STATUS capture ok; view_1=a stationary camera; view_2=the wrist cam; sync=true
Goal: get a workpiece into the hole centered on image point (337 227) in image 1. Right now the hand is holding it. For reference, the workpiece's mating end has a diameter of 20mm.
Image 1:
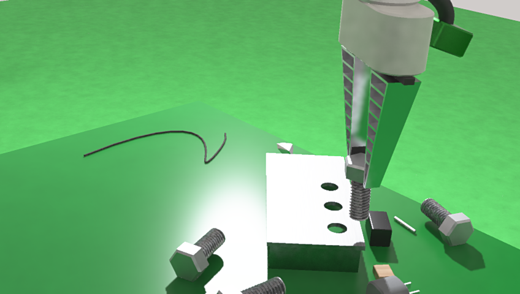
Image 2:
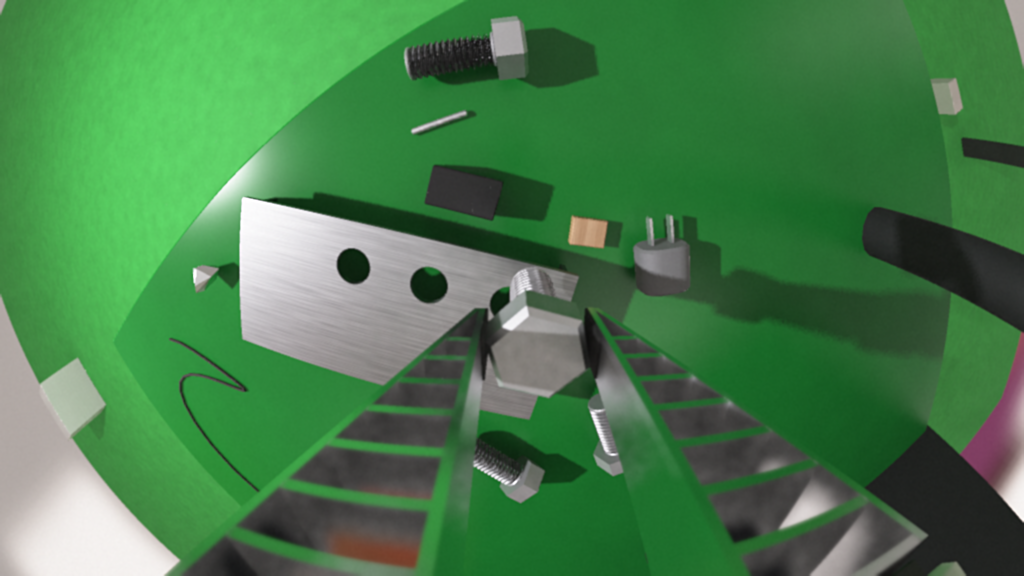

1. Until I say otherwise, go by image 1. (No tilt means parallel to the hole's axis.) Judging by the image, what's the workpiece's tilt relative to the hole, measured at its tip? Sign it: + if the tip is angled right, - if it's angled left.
3°
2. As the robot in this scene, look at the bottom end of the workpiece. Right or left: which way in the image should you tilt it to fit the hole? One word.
left
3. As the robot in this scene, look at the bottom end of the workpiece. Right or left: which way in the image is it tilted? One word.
right
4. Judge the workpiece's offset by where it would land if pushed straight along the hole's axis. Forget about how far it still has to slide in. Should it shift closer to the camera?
No
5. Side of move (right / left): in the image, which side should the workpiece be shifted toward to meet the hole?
Left
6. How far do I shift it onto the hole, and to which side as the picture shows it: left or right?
19.4 mm to the left
